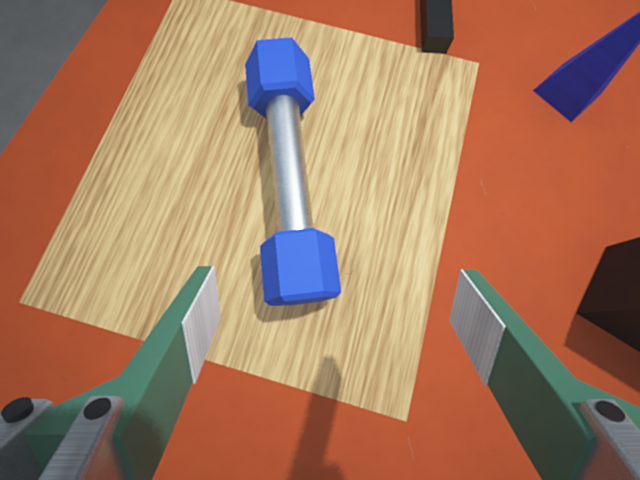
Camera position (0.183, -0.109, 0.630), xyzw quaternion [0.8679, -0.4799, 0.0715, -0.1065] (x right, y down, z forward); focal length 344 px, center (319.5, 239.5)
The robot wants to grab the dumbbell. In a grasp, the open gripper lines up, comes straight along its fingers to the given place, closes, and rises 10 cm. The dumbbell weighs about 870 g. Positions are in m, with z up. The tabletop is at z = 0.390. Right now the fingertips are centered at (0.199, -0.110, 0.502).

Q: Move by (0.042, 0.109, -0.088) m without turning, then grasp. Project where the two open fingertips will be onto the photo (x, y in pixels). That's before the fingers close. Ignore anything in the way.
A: (157, 167) and (286, 170)

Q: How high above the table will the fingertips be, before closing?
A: 0.025 m

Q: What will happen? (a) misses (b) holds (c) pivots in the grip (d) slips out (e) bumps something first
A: e
